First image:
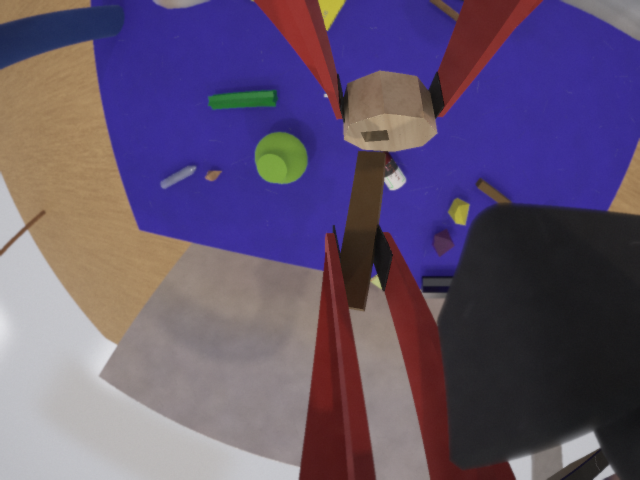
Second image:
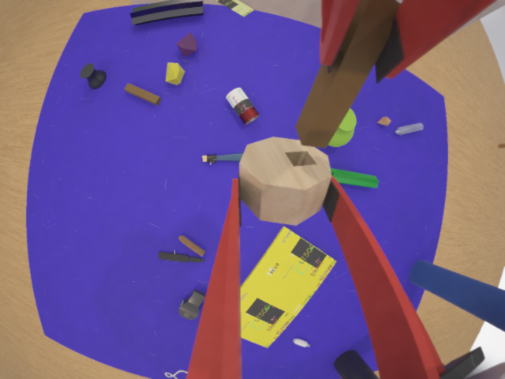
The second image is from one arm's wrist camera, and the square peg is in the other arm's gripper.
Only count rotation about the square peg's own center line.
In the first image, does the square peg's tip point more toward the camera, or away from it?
away
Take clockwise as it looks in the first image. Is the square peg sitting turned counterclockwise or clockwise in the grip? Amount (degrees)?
counterclockwise, 16 degrees
